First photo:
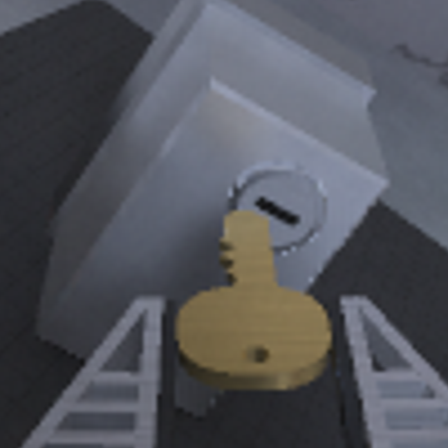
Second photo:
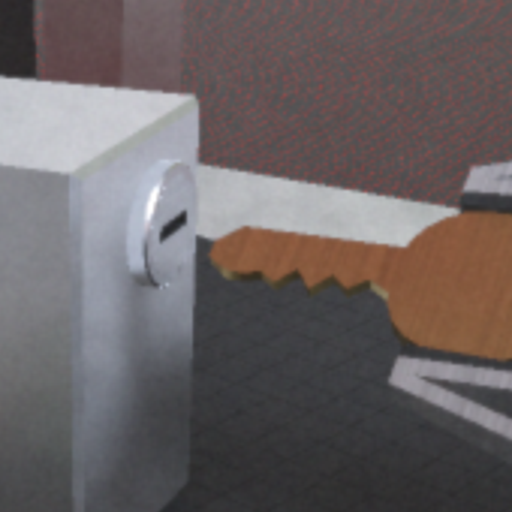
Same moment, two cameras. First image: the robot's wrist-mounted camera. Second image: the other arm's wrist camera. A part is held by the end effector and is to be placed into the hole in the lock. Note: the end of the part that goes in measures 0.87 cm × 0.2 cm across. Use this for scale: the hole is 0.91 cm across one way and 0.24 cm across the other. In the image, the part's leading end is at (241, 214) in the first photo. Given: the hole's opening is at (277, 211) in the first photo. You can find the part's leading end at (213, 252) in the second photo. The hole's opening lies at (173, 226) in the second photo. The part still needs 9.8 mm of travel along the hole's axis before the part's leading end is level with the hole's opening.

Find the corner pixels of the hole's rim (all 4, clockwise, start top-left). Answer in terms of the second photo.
(160, 228), (186, 208), (186, 224), (159, 243)

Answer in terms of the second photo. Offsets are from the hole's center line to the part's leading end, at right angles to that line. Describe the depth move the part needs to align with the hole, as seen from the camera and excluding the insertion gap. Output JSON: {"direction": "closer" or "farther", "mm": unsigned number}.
{"direction": "farther", "mm": 7.9}

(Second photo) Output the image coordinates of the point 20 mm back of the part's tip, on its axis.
(358, 272)

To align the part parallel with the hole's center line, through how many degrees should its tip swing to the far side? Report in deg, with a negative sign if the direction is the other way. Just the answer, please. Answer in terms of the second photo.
1.4

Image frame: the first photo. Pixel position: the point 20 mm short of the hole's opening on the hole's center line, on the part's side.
(283, 268)

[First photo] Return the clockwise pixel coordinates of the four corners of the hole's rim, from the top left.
(260, 195), (300, 218), (293, 227), (252, 205)

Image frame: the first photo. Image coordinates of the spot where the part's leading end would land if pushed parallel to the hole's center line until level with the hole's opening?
(239, 189)

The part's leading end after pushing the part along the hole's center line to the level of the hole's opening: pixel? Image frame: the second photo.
(148, 242)

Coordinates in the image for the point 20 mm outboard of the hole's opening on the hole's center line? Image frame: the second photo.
(307, 245)

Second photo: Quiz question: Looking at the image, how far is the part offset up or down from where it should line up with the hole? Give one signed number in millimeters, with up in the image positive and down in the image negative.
-2.8 mm

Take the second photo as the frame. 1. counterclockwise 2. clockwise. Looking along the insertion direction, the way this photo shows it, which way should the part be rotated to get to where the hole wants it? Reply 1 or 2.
2

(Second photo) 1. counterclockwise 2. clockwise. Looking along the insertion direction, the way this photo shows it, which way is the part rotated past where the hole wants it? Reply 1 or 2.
1

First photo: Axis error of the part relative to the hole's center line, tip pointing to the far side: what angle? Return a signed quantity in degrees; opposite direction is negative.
-0.9

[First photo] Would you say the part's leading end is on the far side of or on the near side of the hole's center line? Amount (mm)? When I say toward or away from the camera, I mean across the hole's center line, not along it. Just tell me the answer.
Near side, 5.4 mm

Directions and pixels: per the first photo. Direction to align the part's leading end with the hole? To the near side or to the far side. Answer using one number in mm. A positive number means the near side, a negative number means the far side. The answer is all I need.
-5.4

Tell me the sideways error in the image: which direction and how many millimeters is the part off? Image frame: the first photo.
Left, 6.4 mm

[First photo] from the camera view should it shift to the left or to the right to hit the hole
to the right
